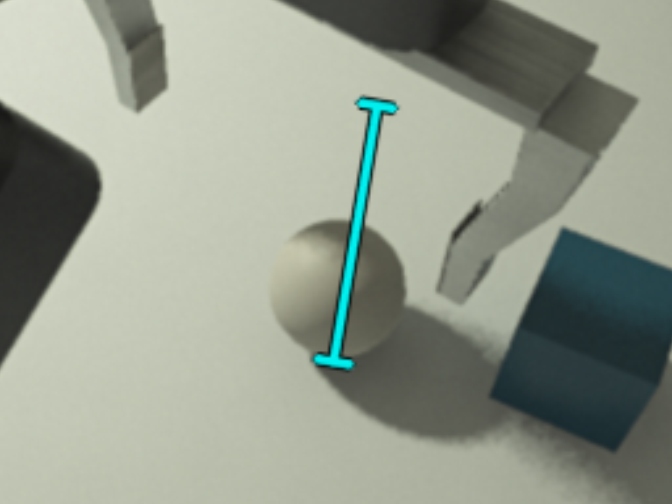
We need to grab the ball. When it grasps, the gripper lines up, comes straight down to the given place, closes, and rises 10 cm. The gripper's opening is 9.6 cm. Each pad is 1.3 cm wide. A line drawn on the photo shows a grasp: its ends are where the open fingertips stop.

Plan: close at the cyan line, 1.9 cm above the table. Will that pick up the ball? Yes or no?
Yes
